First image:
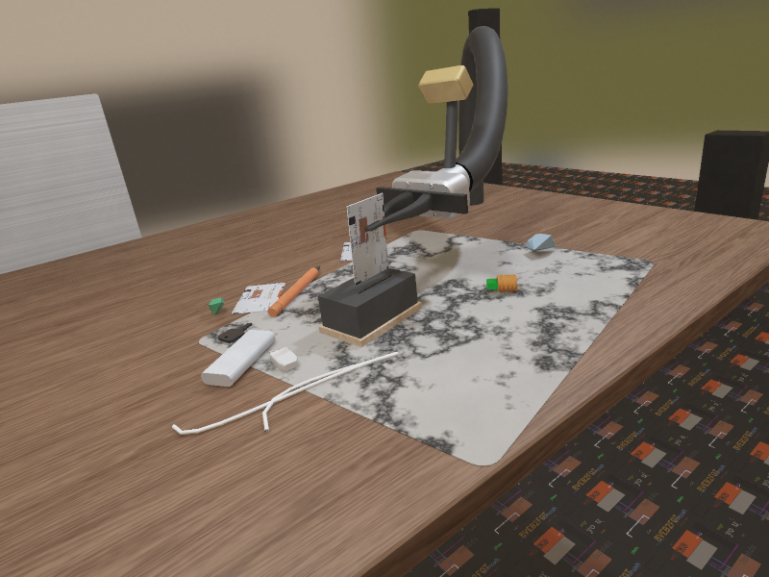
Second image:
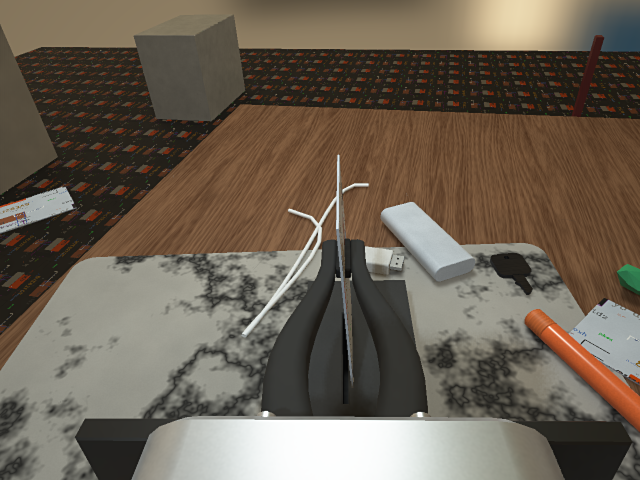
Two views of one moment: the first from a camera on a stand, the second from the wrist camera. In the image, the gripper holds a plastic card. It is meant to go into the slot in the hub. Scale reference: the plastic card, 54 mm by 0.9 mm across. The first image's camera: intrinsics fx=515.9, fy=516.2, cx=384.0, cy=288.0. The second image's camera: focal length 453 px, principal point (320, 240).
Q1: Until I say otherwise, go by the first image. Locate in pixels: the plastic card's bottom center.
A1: (372, 276)

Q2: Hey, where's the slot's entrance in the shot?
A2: (375, 283)

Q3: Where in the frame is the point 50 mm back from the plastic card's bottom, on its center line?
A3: (368, 233)

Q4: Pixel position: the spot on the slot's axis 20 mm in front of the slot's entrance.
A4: (373, 266)

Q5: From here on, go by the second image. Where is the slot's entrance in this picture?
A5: (345, 353)

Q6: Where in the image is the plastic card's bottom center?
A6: (351, 340)

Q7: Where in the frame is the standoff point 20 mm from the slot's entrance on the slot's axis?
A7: (344, 325)

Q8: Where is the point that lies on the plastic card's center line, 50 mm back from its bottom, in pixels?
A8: (344, 261)

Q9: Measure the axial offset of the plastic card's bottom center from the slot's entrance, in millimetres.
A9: 8.4 mm

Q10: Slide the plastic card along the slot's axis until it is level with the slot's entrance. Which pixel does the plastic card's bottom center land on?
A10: (351, 352)

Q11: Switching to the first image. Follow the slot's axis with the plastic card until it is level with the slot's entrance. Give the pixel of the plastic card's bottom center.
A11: (373, 283)

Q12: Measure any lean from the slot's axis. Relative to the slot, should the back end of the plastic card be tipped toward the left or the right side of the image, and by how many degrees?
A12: Toward the left side, 2 degrees

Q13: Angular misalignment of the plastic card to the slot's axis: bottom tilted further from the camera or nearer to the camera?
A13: further

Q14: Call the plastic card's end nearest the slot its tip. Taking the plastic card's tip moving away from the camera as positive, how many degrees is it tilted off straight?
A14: 2°

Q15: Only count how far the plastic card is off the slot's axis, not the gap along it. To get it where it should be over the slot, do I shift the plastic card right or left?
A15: right

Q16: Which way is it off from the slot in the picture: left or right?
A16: Left

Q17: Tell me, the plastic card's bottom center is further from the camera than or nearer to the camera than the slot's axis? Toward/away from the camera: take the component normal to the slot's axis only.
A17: further

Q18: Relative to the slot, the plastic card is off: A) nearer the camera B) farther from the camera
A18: B

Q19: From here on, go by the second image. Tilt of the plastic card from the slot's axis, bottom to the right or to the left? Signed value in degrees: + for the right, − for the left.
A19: +3

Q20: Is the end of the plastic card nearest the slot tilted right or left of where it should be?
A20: right
